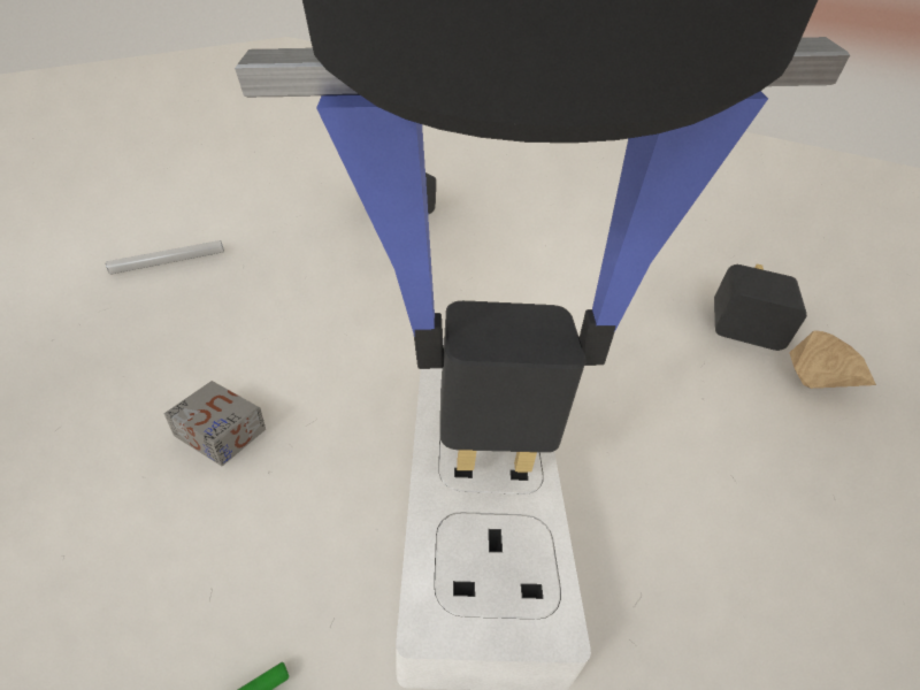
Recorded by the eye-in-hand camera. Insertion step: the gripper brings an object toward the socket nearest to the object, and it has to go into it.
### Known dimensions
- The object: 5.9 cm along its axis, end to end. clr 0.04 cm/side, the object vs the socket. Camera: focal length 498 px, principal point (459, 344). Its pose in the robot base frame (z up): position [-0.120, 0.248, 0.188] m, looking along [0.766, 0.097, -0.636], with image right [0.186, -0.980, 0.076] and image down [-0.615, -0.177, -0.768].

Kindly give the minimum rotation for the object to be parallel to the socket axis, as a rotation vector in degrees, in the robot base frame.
[0, 0, 0]
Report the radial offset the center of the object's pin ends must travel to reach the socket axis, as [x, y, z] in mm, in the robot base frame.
[1.9, 0.4, 0.0]
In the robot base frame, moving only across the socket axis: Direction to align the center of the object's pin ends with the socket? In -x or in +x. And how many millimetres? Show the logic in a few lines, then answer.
Move right ≈ -0.4 mm, along [0.00, -1.00, 0.00]
Move away from the camera ≈ 1.9 mm, along [1.00, 0.00, 0.00]
x: -0.4 × 0.0 + 1.9 × 1.0 = 1.9 mm
Final answer: +x, 1.9 mm
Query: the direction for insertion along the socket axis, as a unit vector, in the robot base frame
[0.00, 0.00, -1.00]
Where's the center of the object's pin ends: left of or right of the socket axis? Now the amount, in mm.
Right, 0.4 mm
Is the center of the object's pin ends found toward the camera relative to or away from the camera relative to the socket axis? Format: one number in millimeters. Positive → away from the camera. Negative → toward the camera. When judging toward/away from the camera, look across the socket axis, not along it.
-1.9
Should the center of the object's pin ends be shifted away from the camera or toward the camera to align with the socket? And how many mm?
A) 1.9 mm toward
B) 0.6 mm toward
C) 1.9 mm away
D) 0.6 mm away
C
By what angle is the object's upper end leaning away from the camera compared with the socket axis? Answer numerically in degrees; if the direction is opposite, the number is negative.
0
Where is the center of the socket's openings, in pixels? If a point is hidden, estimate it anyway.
(490, 454)
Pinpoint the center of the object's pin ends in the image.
(492, 447)
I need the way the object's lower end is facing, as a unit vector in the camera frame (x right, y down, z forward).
[-0.07, 0.77, 0.64]
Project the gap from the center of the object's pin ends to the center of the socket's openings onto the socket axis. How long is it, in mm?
6.8 mm
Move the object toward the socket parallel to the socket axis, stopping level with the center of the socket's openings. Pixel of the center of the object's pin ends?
(490, 458)
